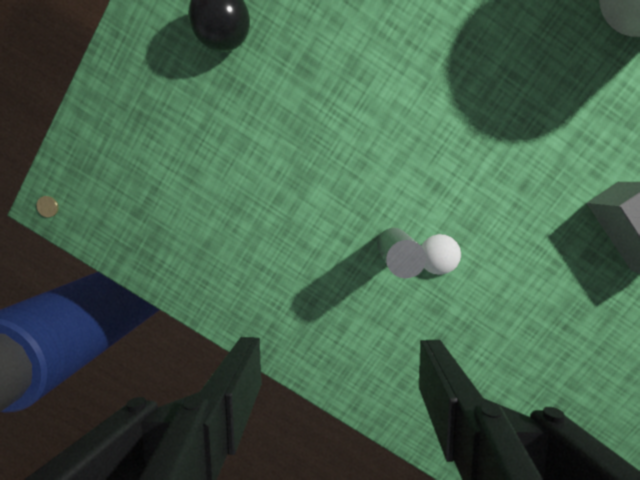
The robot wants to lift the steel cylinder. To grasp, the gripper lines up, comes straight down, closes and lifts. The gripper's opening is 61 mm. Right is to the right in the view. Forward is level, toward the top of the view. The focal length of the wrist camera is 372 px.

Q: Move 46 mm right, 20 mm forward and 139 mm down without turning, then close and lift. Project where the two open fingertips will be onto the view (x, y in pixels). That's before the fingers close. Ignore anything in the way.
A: [359, 246] and [443, 246]

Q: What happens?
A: It's held firmly, and lifts cleanly.

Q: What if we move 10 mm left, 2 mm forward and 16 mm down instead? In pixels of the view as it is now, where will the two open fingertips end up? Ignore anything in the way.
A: [245, 337] and [387, 339]

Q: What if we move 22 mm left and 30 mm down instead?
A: [227, 328] and [357, 330]

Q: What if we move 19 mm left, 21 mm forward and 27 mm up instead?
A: [180, 337] and [377, 340]

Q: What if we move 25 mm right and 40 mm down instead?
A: [327, 322] and [453, 324]

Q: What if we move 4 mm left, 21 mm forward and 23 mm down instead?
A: [261, 292] and [400, 293]

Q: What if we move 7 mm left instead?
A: [243, 360] and [401, 363]
